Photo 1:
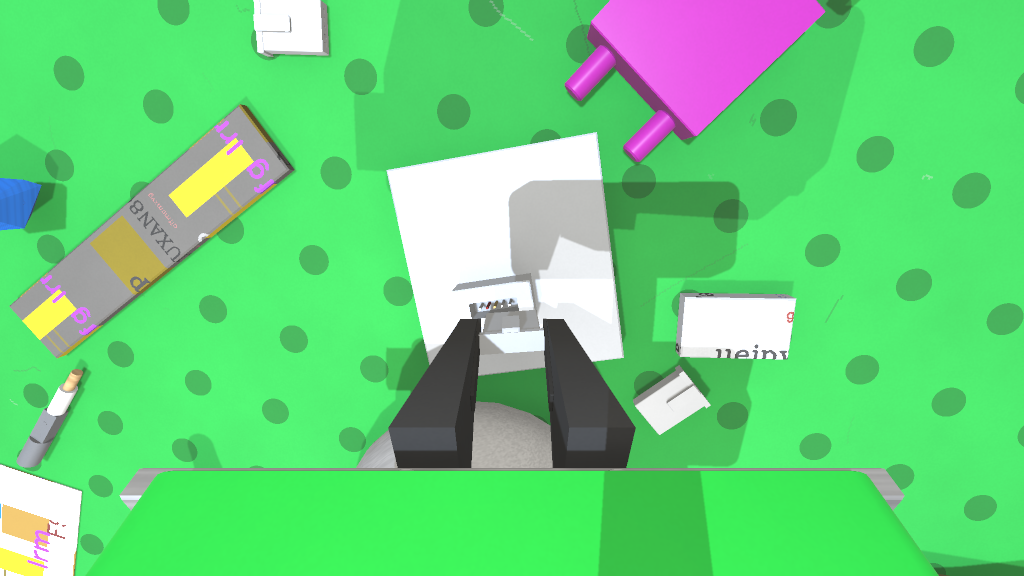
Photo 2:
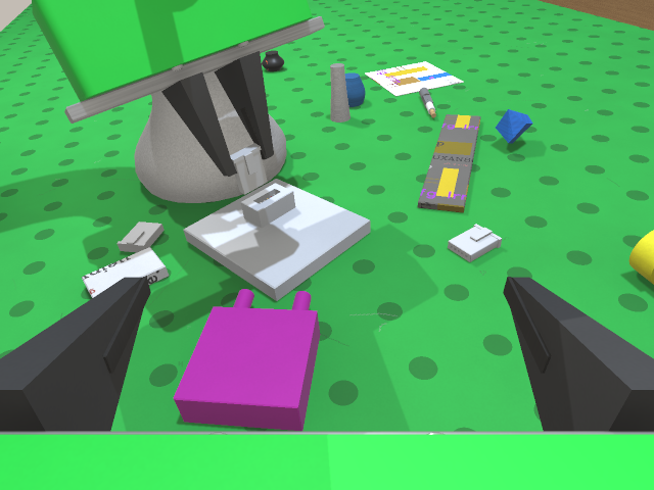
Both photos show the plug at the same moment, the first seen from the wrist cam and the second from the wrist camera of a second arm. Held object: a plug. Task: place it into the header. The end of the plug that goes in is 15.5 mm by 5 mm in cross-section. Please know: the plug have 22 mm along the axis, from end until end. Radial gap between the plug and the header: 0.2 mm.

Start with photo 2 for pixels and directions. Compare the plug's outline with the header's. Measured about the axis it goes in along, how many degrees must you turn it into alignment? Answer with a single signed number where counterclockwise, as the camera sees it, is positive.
+5 degrees
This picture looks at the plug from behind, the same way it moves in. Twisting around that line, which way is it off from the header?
Clockwise.
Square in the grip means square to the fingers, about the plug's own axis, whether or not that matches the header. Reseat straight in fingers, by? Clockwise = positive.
+4°
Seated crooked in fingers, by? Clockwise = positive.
-4°
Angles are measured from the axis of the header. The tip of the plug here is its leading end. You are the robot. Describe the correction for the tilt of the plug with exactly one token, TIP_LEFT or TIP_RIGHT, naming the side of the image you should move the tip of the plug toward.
TIP_LEFT
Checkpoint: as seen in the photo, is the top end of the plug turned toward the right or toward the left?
left
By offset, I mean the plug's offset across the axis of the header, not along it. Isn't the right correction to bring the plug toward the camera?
No
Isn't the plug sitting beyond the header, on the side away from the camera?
No
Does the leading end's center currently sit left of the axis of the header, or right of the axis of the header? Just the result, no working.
left
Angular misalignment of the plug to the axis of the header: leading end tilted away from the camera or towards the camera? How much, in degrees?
away, 3°
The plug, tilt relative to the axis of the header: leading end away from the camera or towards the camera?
away
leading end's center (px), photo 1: (511, 319)
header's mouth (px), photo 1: (494, 308)
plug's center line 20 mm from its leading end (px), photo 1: (511, 340)
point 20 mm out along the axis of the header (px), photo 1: (485, 327)
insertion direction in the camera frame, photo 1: [0.08, -0.23, 0.97]
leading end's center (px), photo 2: (253, 186)
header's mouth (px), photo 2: (267, 196)
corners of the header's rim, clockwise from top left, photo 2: (253, 200), (274, 188), (281, 191), (259, 204)
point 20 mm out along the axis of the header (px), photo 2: (261, 164)
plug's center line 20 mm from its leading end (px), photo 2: (245, 154)
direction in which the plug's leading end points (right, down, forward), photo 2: [0.13, 0.75, 0.65]
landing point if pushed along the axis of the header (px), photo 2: (256, 199)
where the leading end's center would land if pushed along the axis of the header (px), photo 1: (513, 311)
